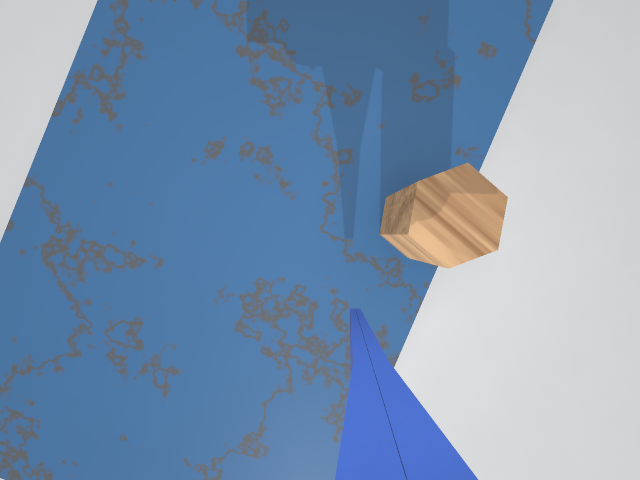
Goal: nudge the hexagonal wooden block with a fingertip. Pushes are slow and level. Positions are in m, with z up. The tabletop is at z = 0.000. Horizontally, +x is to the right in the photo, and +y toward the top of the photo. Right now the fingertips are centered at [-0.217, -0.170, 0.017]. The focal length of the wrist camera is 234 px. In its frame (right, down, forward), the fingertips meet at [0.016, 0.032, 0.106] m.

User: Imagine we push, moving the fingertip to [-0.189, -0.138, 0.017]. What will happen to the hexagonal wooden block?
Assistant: It slides along with almost no turn.
